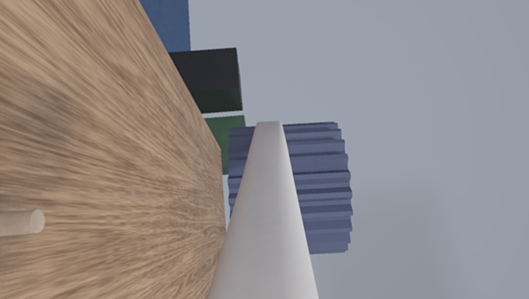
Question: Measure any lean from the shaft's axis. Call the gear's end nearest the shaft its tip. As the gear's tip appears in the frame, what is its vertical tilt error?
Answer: Tip tilted up
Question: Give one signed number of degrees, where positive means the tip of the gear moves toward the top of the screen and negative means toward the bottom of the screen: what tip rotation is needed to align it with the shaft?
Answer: -2
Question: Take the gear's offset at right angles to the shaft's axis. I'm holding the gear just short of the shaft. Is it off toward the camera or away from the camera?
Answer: It's off away from the camera.
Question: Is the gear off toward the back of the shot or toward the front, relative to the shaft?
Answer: Toward the back
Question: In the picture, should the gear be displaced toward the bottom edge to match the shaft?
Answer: Yes
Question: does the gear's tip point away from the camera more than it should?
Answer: yes
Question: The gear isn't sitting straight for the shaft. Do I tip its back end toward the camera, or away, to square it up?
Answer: Away
